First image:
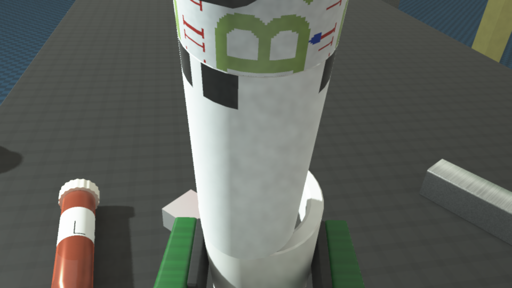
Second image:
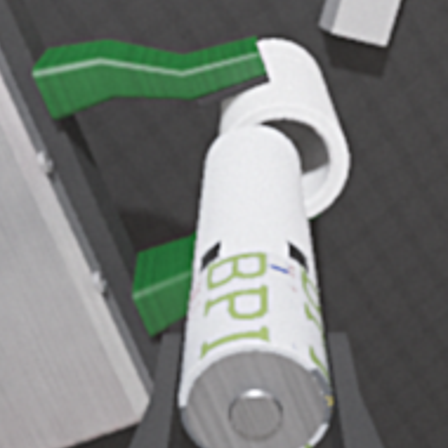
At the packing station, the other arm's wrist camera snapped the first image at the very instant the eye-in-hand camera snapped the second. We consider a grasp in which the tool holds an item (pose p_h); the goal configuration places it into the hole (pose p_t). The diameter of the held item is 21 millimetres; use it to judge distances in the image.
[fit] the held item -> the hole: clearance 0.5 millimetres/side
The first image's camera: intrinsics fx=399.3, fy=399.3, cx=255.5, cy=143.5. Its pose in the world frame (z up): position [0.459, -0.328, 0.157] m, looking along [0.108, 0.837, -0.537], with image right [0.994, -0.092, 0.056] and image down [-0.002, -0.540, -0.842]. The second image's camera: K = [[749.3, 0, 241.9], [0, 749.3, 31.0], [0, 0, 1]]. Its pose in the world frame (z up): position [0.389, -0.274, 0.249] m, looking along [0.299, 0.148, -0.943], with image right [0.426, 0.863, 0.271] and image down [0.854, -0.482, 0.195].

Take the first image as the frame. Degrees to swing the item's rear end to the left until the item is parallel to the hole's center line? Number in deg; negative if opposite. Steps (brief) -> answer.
Leading end at (248, 215)
50 mm back along its center line: (259, 12)
If it were straight, that would be at (243, 5)
The difference has a component of 16.2 px to the right
At about 7.84 px/mm, that's 16.2 / 7.84 = 2.1 mm
Its rear end leans asin(2.1 / 50) = 2° that way, so its leading end points to the left
Final answer: 2
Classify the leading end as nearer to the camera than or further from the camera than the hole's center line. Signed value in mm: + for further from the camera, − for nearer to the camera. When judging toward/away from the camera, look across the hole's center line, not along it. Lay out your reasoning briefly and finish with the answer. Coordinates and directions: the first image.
The first image: leading end at (248, 215), hole at (261, 197)
The second image: leading end at (252, 168), hole at (283, 164)
Let g be the gap along the axis, d the offset away from the first image's camera, and s the offset to the right in the first image
s ≈ -2.9 mm
In the first image it looks -4.0 mm out along the axis: 0.57 g + 0.82 d + 0.02 s = -4.0
In the second image it looks -7.0 mm across the axis (right is positive): 0.97 d + 0.22 s = -7.0
Solving: g = 2.5 mm, d = -6.6 mm
Final answer: -6.6
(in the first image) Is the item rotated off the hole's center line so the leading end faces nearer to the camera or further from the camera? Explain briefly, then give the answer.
If it were straight, the item would be seen about 32° from end-on
It's seen about 30° from end-on
Its rear end leans 32 - 30 = 2° nearer to the camera, so its leading end points further from the camera
Final answer: Further
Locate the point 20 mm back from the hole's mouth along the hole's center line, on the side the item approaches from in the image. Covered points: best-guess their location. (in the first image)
(262, 140)
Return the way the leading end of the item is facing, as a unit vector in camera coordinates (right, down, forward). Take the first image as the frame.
[-0.04, 0.65, 0.76]
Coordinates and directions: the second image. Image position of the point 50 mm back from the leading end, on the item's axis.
(254, 312)
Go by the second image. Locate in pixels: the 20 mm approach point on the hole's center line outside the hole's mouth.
(289, 205)
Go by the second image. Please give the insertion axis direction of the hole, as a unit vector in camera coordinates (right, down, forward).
[-0.01, -0.24, 0.97]
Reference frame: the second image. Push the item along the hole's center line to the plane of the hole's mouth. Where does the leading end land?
(252, 163)
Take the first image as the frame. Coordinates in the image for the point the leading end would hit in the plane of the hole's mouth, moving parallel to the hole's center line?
(248, 221)
